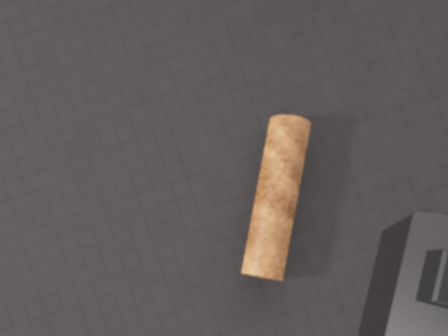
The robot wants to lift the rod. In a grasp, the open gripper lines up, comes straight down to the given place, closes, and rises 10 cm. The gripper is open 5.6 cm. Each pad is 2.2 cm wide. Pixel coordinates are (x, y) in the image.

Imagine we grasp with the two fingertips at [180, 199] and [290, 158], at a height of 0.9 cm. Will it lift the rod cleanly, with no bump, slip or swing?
No.
